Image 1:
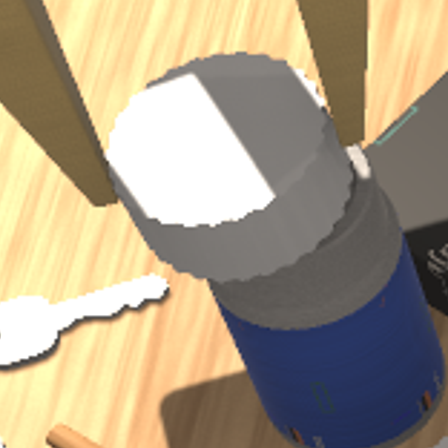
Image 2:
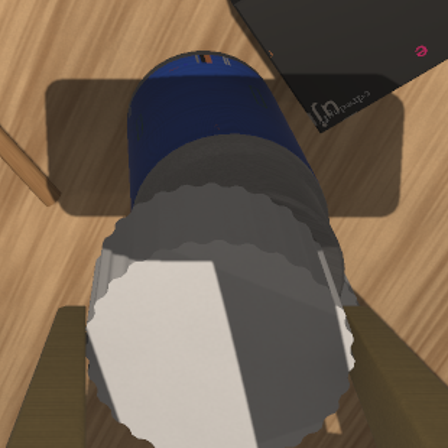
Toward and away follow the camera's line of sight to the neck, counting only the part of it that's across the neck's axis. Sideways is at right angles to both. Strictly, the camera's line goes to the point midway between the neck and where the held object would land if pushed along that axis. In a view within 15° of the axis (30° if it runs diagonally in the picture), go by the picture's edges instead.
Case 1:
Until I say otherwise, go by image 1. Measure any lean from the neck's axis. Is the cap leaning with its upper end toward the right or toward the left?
Its upper end is leaning toward the left.

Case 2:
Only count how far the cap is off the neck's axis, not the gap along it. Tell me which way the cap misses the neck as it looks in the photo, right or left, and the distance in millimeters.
Left, 7.6 millimeters

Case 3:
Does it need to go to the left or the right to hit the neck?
right

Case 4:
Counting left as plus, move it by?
-7.6 mm
